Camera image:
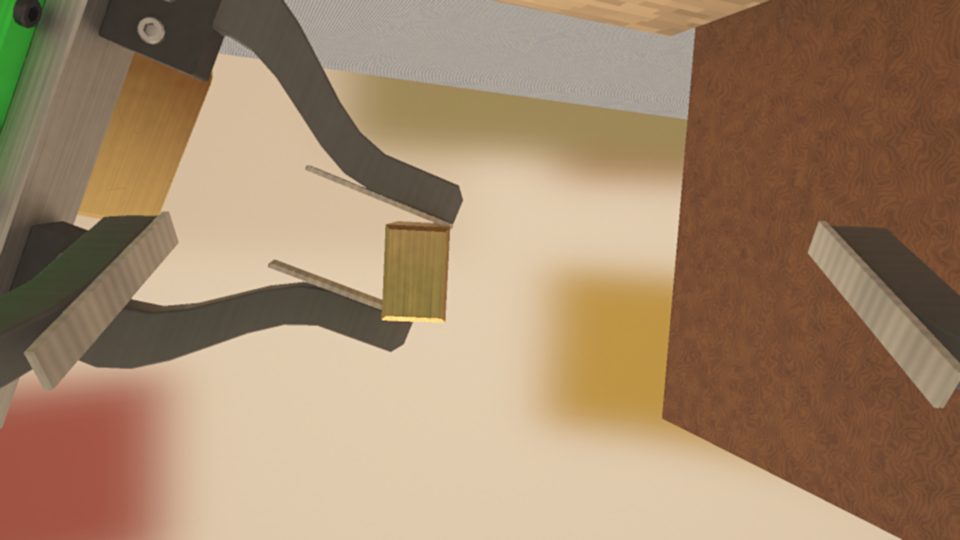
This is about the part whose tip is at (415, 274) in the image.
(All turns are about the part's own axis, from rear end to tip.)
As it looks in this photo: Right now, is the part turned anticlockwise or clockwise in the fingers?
Anticlockwise

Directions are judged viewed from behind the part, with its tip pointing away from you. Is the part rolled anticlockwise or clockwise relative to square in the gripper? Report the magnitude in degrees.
Clockwise, 19°

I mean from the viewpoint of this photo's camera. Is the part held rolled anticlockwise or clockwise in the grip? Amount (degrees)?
Anticlockwise, 19°
